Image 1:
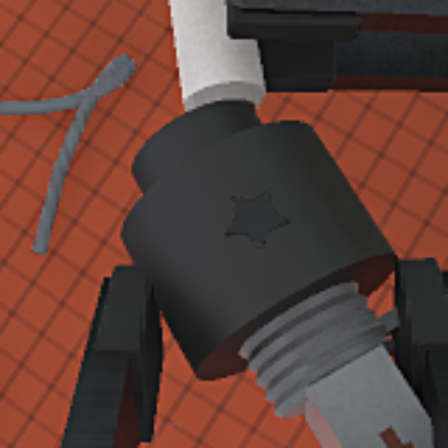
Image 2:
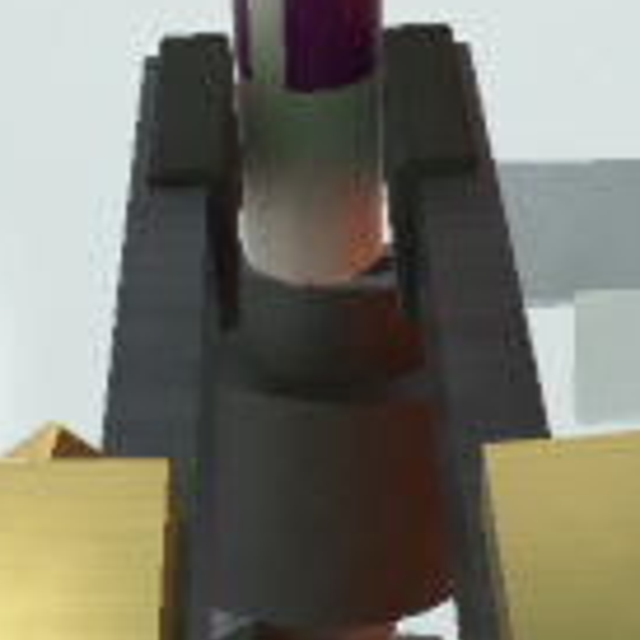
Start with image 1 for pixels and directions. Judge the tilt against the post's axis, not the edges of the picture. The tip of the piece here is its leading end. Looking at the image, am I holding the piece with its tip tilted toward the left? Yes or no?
Yes
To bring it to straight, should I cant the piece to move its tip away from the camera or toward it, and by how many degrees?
Tip toward the camera, 3°
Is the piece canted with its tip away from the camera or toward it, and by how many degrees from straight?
Tip away from the camera, 3°
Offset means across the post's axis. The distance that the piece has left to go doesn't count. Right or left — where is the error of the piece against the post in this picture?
Left
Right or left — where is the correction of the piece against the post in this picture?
Right
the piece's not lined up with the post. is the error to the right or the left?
to the left
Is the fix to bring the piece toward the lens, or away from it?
Toward the lens, 0.9 mm.
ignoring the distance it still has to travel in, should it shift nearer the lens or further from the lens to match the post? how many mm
nearer the lens, 0.9 mm
